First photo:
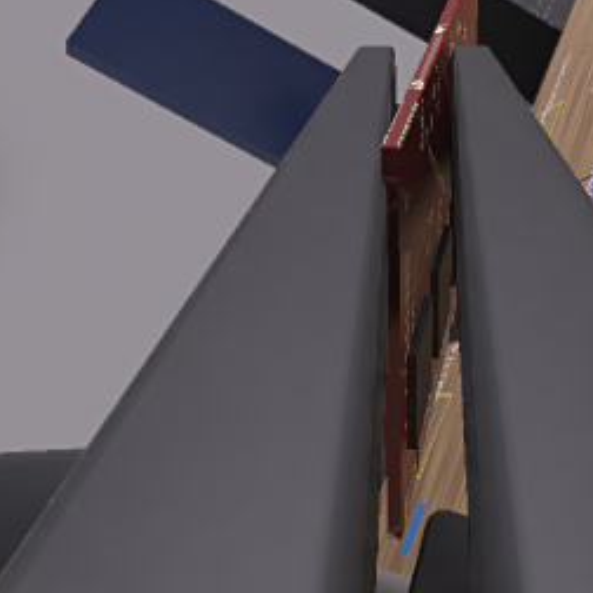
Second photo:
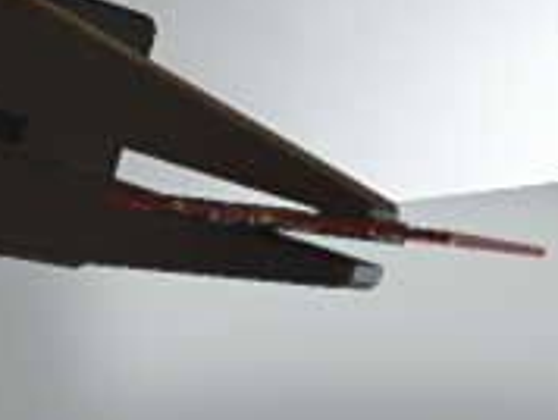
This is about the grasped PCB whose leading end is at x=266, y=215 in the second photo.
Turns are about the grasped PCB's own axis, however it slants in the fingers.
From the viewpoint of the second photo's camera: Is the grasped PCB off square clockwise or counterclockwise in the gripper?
Counterclockwise
